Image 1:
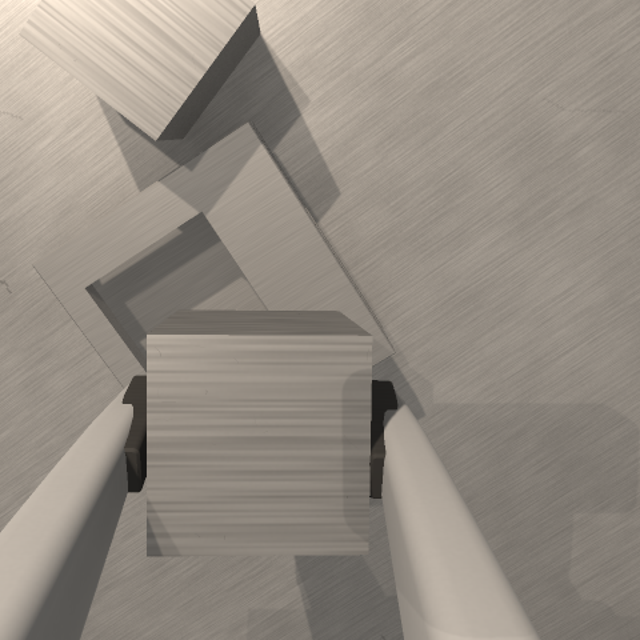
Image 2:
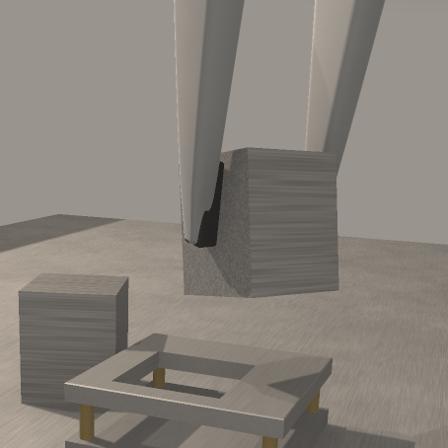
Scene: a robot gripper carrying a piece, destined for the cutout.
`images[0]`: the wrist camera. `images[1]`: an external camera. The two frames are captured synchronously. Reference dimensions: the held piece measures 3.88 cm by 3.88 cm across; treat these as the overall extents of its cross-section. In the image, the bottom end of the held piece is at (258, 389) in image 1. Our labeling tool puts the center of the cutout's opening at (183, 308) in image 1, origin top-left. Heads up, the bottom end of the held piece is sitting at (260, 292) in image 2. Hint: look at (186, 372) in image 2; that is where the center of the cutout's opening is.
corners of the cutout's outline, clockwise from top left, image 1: (84, 288), (201, 211), (280, 328), (166, 399)
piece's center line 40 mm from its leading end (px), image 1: (259, 435)
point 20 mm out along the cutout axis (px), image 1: (172, 328)
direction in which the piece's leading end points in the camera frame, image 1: [-0.04, -0.06, 1.00]
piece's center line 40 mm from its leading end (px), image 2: (256, 178)
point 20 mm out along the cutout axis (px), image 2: (188, 318)
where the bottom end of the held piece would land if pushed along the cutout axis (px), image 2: (256, 372)
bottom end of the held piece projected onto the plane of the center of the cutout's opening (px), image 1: (261, 351)
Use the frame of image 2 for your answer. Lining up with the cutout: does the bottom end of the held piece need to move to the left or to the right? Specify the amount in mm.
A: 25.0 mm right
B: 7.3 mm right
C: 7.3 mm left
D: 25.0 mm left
D
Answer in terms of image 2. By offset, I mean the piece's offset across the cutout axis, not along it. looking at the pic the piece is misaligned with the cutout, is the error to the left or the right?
to the right
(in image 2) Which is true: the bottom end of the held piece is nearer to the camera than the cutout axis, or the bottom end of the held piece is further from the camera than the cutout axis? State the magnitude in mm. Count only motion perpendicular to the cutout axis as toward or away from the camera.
further, 3.7 mm
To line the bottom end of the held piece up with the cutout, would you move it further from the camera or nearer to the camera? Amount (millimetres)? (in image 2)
nearer, 3.7 mm
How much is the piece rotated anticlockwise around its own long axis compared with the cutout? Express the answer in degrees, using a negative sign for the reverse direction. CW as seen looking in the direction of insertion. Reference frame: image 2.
-33.5
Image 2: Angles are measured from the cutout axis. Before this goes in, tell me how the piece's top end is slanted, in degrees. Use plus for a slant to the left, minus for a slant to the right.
+4.5°
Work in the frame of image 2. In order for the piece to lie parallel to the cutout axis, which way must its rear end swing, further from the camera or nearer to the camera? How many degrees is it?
nearer, 8.9°
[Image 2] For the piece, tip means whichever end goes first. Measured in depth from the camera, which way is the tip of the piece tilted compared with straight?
Toward the camera
